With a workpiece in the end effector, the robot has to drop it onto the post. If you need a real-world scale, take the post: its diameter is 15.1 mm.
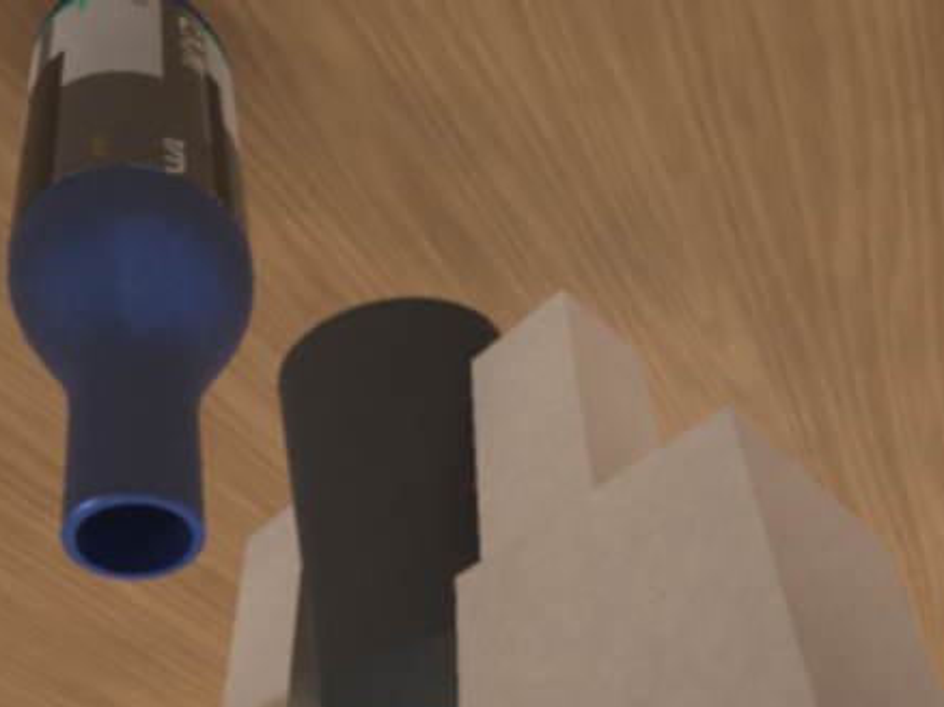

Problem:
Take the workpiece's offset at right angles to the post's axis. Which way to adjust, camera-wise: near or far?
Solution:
Far.

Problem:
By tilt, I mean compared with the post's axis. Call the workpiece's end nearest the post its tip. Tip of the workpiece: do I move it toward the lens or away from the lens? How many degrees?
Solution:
Away from the lens, 11°

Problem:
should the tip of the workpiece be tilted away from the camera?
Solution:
yes

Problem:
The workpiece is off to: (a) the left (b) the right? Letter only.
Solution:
b

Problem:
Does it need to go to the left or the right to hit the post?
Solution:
left
